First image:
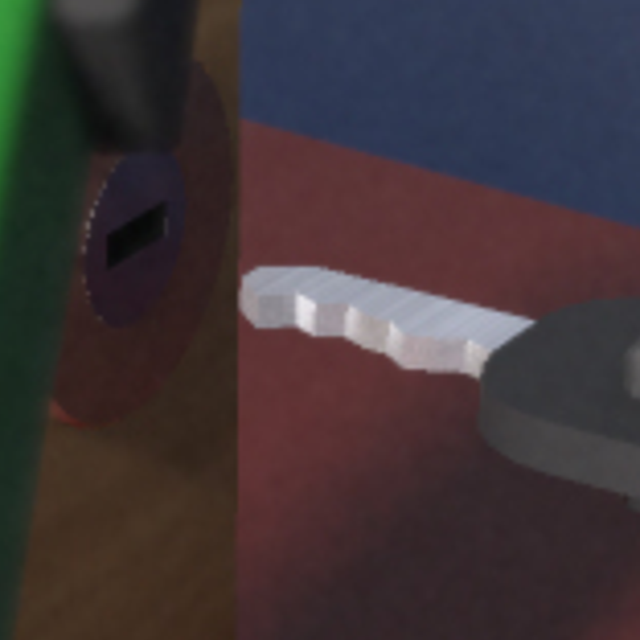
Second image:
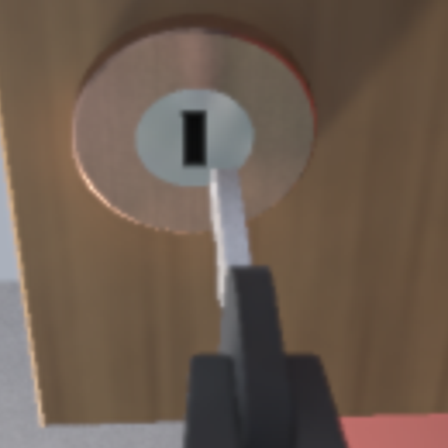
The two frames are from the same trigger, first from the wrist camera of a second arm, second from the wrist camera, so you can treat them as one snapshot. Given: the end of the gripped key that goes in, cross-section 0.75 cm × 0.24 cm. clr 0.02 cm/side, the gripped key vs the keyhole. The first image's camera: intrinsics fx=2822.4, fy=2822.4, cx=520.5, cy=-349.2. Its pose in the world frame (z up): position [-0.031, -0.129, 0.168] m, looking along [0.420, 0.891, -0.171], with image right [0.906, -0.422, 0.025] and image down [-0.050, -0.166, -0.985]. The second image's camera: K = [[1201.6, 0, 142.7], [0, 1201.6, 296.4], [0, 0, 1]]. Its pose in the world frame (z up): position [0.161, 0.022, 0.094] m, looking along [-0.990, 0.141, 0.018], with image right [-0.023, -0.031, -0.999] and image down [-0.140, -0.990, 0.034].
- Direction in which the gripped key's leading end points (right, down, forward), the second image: [-0.03, -0.70, 0.72]
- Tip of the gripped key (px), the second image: (222, 178)
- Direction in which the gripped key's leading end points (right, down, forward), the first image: [-0.89, -0.12, 0.45]
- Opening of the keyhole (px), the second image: (194, 139)
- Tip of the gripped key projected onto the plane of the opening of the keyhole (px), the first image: (143, 265)
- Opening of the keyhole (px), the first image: (136, 234)
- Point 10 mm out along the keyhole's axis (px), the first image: (254, 260)
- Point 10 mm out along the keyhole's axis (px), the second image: (198, 192)
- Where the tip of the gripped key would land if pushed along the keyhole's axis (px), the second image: (217, 131)
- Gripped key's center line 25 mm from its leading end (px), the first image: (559, 367)
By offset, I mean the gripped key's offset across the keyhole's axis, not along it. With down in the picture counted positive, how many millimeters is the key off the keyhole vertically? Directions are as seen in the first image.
2.0 mm
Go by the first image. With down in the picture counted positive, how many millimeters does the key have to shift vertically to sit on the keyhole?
-2.0 mm
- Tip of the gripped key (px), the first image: (249, 288)
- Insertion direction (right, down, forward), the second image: [-0.01, -0.67, 0.74]
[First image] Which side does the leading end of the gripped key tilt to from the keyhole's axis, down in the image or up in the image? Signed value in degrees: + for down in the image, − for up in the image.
-2
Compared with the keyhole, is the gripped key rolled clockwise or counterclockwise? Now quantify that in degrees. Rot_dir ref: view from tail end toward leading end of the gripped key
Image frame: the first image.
Clockwise, 2 deg
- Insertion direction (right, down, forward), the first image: [-0.90, -0.10, 0.42]
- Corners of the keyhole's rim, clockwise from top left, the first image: (106, 234), (165, 199), (165, 235), (106, 271)
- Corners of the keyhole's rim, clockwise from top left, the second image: (181, 110), (206, 109), (206, 166), (182, 167)
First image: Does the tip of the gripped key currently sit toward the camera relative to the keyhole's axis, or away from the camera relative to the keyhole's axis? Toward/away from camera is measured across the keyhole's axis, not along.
Away
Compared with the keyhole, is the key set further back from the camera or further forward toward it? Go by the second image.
Further forward
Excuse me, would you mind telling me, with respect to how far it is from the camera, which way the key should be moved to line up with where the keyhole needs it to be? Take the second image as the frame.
Farther from the camera
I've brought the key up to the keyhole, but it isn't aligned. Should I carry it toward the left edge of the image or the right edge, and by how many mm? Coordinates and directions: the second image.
The left edge, 2.7 mm
